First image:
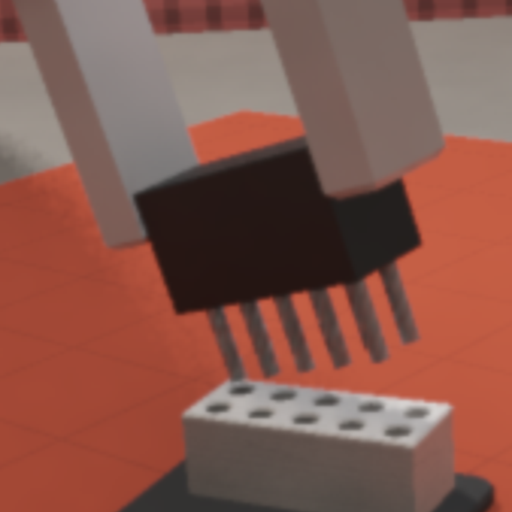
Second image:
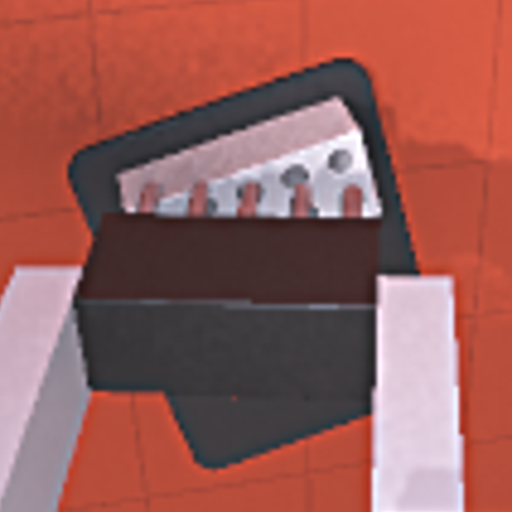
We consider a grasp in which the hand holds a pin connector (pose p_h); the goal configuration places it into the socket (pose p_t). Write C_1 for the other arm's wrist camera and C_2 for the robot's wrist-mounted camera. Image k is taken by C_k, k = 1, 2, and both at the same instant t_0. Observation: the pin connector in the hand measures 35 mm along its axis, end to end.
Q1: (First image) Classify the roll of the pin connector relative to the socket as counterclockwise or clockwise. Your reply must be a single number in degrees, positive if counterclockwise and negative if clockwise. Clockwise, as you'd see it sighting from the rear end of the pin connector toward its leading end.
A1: -13.7
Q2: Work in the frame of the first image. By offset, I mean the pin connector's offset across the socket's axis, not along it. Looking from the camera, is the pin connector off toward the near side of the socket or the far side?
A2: Far side
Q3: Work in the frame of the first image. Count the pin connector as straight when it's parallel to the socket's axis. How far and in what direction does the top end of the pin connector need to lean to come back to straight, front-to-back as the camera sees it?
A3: 8.1° toward the camera
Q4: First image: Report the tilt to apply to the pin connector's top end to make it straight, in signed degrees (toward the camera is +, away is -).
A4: +8.1°
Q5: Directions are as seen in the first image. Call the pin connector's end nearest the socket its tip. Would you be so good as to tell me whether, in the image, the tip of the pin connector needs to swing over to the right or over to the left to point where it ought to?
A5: It needs to swing 15.6° over to the left.
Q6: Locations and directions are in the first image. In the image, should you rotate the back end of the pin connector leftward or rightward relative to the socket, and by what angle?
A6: Rightward, 15.6°
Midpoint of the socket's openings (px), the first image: (316, 409)
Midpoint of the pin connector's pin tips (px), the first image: (322, 361)
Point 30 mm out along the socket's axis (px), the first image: (306, 228)
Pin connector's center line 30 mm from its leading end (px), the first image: (261, 183)
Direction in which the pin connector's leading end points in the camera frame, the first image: [0.33, 0.89, 0.30]
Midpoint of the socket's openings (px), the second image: (257, 214)
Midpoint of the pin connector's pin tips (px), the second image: (252, 211)
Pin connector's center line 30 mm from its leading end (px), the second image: (229, 330)
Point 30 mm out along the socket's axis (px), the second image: (296, 312)
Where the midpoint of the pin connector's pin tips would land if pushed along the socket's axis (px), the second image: (245, 192)
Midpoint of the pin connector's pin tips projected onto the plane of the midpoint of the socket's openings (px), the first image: (324, 398)
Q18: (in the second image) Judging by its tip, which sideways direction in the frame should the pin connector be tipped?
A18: Left
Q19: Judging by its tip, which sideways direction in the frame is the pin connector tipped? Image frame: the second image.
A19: Right
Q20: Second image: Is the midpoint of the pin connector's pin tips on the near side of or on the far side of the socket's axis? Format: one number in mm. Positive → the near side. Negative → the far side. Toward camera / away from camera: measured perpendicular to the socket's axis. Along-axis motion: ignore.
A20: 4.7
